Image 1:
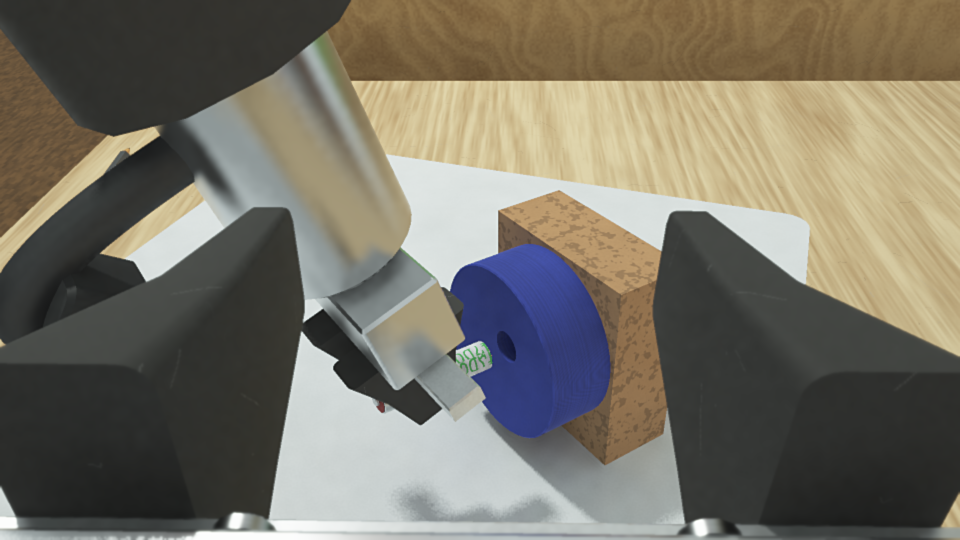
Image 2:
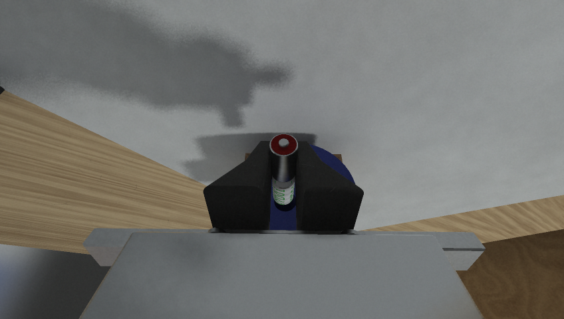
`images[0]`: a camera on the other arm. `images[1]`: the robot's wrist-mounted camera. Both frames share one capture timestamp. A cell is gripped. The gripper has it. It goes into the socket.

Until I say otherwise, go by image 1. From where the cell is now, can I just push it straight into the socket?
Not yet. Move the cell 1.9 mm away from the camera. Then guide it straight in.
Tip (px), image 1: (485,354)
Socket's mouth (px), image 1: (506,346)
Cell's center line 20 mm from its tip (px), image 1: (438,374)
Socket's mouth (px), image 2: (285,200)
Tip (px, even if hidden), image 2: (283,195)
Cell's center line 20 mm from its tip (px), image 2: (283,176)
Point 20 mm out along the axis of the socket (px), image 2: (285,184)
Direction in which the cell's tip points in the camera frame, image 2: [0.00, 0.56, 0.83]
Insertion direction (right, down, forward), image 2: [0.00, 0.56, 0.83]
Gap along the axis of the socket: 10.2 mm
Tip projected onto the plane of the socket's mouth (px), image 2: (283,203)
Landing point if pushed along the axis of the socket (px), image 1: (508,344)
